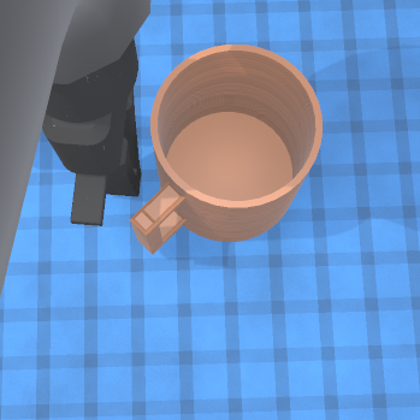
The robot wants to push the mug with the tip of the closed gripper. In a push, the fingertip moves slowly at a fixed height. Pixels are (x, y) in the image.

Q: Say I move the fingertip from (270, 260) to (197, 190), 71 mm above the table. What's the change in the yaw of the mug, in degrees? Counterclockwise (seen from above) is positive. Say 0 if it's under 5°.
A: -27
